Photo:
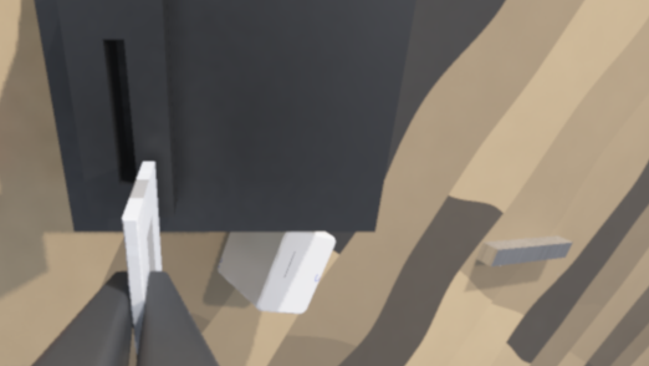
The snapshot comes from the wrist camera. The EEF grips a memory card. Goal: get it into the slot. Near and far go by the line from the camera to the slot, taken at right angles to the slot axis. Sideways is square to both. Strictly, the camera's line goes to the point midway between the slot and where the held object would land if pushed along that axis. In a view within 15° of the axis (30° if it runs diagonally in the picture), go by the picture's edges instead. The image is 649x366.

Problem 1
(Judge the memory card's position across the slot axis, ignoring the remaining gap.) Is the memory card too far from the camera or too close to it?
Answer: Too far from the camera, by 15 mm.
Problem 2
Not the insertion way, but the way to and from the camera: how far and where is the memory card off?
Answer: 15 mm too far from the camera
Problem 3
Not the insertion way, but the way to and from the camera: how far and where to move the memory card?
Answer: 15 mm closer to the camera
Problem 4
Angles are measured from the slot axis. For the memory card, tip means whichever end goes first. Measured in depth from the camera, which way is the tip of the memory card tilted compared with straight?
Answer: Away from the camera
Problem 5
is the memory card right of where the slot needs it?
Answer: yes
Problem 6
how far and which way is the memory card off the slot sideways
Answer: 12 mm right
